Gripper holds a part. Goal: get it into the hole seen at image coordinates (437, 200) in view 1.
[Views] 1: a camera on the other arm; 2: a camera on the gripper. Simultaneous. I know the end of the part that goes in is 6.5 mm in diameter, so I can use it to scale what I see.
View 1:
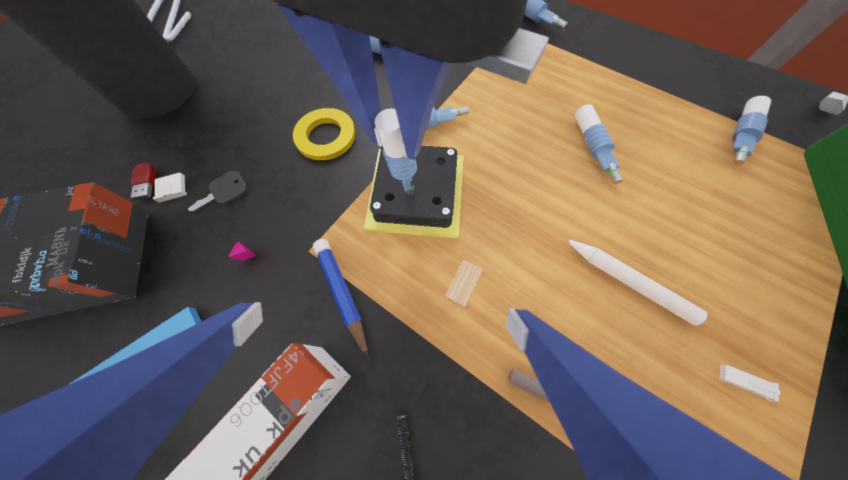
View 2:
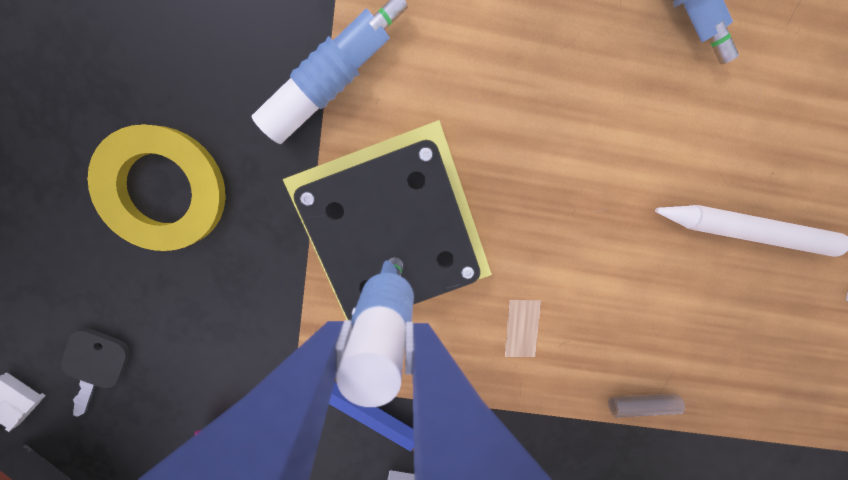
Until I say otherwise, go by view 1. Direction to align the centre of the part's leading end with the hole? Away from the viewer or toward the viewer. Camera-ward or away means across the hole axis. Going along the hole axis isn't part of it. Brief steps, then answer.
View 1: tip at x=410, y=191, hole at x=437, y=200
View 2: tip at x=395, y=264, hole at x=445, y=259
Let g be the gap along the axis, d the offset away from view 1's camera, and s the offset to the right in view 1
s ≈ -19.4 mm
In view 1 it looks 6.0 mm out along the axis: 0.5 g + 0.86 d + 0.08 s = 6.0
In view 2 it looks -5.3 mm out along the axis: 0.3 g - 0.95 d - 0.13 s = -5.3
Solving: g = 0.6 mm, d = 8.4 mm
Answer: Toward
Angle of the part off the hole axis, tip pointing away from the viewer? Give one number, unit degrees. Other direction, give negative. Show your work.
If it were straight, the part would be seen about 32° from end-on
It's seen about 30° from end-on
Its back end leans 32 - 30 = 2° toward the viewer, so its tip points away from the viewer
Answer: 2
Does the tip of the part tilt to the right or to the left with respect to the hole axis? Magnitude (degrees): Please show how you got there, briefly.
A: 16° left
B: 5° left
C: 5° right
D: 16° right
Tip at x=410, y=191
50 mm back along its center line: x=397, y=149
If it were straight, that would be at x=404, y=146
The difference has a component of 7.2 px to the left
At about 1.71 px/mm, that's 7.2 / 1.71 = 4.2 mm
Its back end leans asin(4.2 / 50) = 5° that way, so its tip points to the right
Answer: C
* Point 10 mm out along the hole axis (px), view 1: x=437, y=193
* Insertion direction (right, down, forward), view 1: [0.02, 0.38, 0.92]
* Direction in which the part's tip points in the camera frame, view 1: [0.10, 0.34, 0.93]
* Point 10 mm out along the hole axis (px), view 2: x=448, y=266
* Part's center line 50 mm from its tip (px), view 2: x=381, y=326
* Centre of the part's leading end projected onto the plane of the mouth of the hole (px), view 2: x=395, y=264
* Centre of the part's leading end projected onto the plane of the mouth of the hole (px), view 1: x=410, y=191
